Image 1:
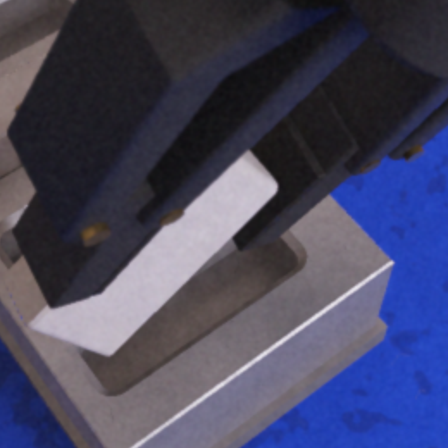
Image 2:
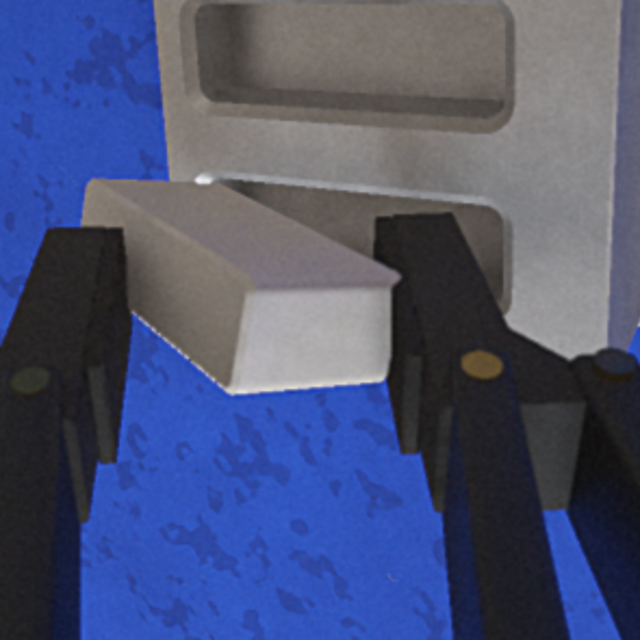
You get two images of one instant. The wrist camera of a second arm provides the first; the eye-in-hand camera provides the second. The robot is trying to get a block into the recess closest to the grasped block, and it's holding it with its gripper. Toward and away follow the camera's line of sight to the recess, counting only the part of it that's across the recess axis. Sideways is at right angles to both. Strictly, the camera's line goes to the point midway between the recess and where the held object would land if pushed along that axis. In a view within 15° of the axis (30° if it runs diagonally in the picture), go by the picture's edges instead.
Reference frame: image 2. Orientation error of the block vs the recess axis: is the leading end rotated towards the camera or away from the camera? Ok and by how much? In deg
13 degrees towards

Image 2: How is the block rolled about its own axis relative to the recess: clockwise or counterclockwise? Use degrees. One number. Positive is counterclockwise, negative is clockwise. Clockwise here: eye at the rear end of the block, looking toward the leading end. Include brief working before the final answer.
Across its leading end, its midline runs from [283, 313] to [299, 226]
Matched to the recess, that would run from [286, 314] to [296, 225]
So it's rolled about 5° clockwise
Final answer: -5

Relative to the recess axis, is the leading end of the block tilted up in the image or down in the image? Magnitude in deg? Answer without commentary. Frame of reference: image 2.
31 degrees down

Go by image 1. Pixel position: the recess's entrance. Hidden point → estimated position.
[187, 295]

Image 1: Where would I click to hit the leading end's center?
[177, 251]

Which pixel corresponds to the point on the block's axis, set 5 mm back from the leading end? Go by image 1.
[163, 244]

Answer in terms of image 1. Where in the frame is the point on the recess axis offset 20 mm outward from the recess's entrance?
[183, 253]

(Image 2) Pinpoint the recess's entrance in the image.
[340, 242]

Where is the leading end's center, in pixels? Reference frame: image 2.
[291, 270]

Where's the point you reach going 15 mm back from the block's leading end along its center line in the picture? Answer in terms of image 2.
[209, 271]

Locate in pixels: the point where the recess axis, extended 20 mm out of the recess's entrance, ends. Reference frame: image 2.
[289, 286]

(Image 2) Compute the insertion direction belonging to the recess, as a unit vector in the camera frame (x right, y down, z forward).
[0.51, -0.29, 0.81]

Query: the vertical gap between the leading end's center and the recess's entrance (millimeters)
18.3

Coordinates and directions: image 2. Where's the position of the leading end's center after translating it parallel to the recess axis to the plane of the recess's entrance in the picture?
[338, 231]

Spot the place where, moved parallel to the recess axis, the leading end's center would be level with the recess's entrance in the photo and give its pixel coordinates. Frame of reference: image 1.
[181, 289]

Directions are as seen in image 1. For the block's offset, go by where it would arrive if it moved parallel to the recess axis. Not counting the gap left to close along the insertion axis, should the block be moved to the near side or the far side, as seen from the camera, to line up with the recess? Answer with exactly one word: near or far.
near

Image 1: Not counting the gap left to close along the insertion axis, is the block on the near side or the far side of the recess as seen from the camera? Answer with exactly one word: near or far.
far

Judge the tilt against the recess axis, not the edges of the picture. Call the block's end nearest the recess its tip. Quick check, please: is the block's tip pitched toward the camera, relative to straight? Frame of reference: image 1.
No

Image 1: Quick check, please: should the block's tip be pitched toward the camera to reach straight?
Yes
